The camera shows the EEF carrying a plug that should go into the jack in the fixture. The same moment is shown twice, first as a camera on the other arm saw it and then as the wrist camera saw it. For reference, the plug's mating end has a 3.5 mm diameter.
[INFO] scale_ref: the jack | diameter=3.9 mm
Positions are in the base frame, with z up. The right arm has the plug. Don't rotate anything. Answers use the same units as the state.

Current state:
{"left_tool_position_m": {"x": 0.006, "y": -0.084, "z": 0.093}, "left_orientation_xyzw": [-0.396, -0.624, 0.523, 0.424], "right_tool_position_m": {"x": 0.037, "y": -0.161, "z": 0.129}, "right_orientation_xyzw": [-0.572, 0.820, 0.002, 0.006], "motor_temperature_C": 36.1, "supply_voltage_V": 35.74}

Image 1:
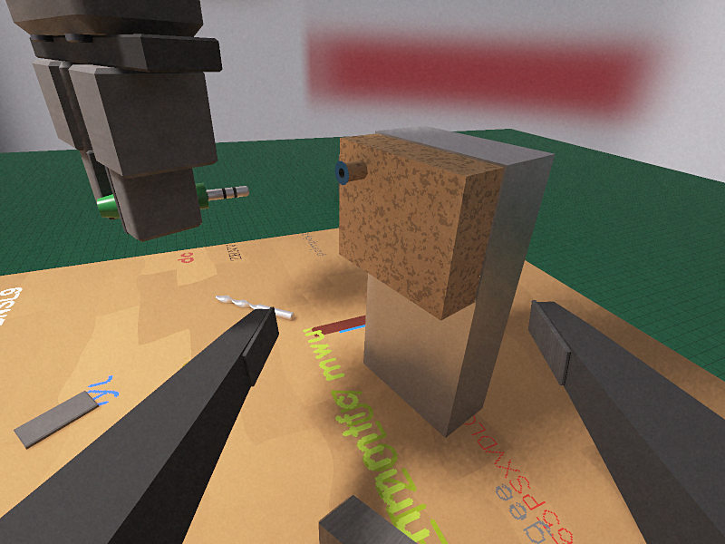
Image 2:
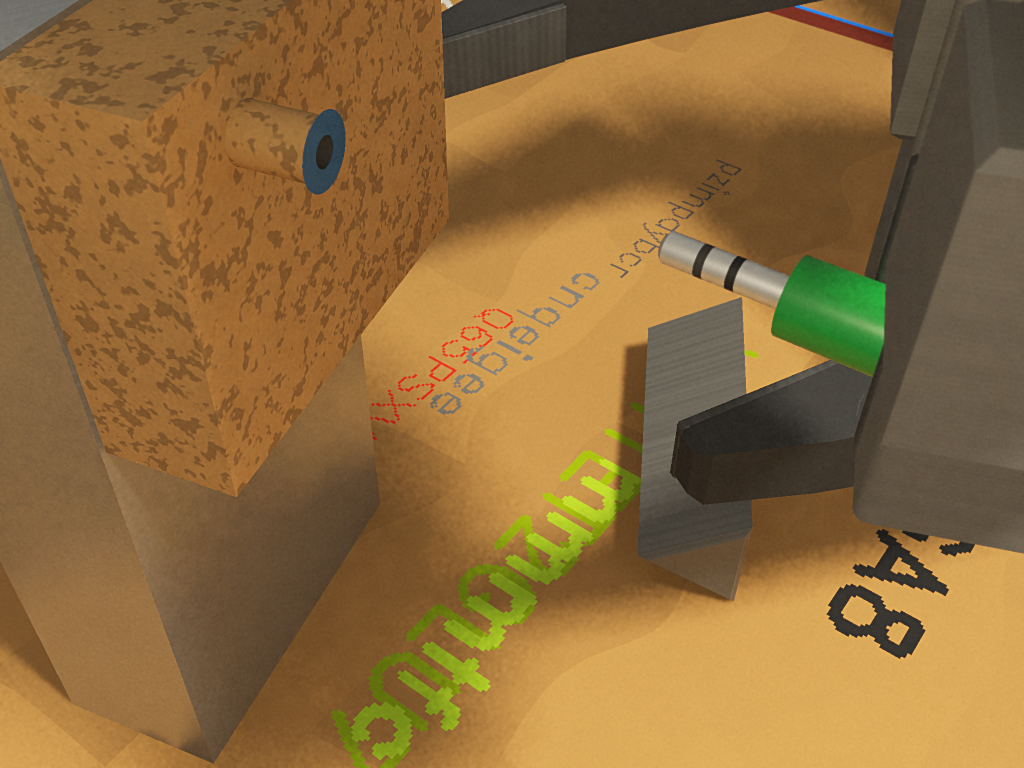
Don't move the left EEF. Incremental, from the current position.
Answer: {"x": 0.000, "y": 0.000, "z": 0.000}

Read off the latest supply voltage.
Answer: 35.74 V
